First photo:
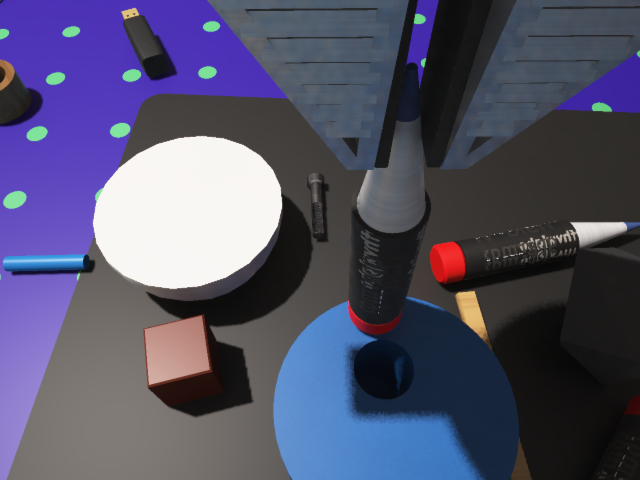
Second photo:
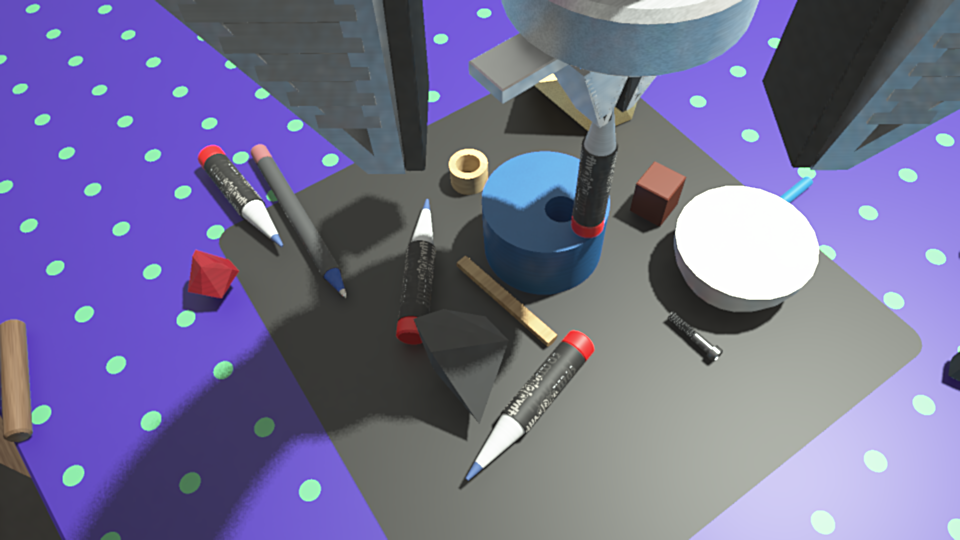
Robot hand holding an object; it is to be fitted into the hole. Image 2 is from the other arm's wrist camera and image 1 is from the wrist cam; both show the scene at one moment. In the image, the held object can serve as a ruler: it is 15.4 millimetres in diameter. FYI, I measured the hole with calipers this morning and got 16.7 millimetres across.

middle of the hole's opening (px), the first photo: [383, 368]
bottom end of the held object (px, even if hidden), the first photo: [374, 310]
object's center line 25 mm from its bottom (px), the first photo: [380, 271]
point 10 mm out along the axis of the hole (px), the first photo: [388, 356]
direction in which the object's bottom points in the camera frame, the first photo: [0.05, 0.50, 0.86]
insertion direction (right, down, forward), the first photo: [0.00, 0.53, 0.85]
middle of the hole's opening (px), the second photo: [561, 209]
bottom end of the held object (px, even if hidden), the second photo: [586, 226]
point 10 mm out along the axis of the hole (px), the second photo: [562, 196]
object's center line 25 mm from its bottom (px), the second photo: [592, 191]
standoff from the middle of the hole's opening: 0.0016 m
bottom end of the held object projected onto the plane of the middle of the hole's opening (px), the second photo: [586, 228]
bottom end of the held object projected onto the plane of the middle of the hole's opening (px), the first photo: [374, 312]
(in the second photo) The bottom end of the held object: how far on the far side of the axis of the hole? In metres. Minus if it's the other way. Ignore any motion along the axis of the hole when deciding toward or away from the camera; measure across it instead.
-0.0102
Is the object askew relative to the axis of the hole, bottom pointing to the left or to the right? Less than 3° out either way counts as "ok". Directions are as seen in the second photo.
ok
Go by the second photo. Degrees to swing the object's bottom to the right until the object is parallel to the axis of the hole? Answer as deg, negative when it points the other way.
0.4
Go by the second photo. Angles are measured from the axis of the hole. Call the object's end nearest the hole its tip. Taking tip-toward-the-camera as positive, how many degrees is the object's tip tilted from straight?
3.1 degrees
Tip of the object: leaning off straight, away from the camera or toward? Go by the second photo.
Toward
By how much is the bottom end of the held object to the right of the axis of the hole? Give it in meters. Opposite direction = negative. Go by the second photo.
0.0133
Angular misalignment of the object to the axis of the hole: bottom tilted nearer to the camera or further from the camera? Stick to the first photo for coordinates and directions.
further
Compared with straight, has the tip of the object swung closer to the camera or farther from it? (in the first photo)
farther
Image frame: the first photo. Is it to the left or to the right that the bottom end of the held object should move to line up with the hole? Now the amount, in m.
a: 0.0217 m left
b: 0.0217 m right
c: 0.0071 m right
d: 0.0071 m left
c
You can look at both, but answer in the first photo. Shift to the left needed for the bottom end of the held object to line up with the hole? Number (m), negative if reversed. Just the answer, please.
-0.0071
